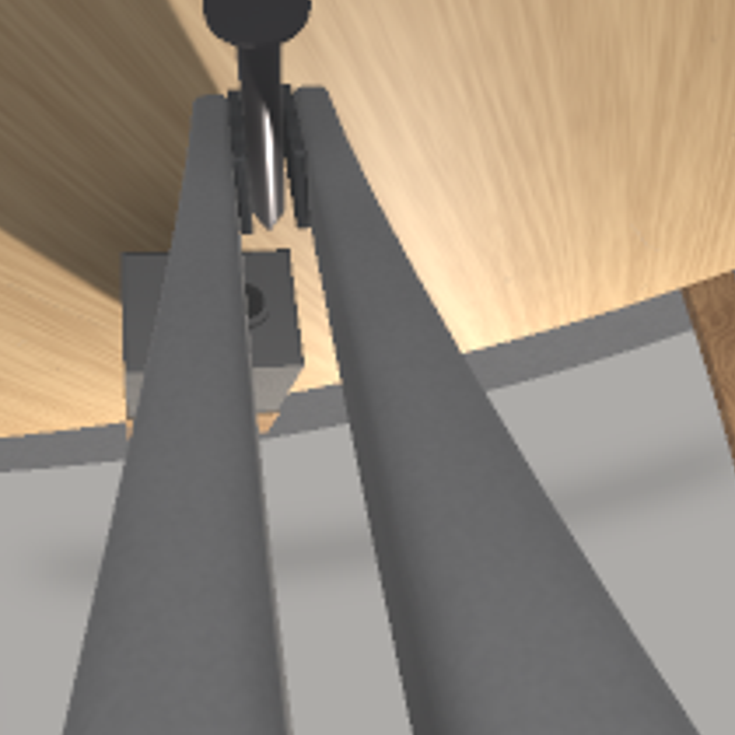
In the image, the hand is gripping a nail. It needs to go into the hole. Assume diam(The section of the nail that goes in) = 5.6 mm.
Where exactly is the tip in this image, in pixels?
(269, 228)

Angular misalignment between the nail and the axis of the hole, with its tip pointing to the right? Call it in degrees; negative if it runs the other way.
9

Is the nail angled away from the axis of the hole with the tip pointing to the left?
No

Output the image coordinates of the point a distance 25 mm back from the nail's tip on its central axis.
(265, 154)

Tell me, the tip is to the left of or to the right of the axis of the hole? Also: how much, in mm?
0.2 mm right

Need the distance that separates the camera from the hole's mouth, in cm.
17.4 cm

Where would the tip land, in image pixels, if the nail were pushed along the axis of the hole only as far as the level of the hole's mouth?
(246, 304)

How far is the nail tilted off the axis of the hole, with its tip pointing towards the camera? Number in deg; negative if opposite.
-4

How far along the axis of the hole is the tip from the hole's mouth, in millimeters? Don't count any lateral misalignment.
36.0 mm

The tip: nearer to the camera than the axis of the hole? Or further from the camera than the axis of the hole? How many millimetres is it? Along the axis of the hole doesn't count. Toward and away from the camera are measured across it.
0.7 mm nearer

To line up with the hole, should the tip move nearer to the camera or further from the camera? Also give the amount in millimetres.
0.7 mm further
